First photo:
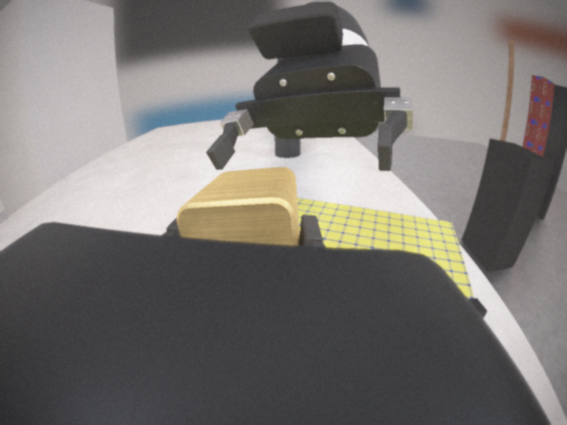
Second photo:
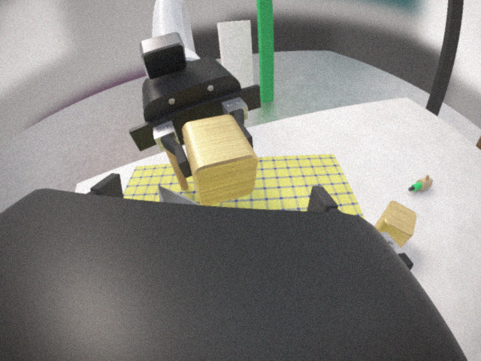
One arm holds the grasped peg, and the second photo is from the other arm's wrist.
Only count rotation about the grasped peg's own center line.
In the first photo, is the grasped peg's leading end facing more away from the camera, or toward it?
away
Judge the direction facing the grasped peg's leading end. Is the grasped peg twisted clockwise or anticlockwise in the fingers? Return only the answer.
clockwise
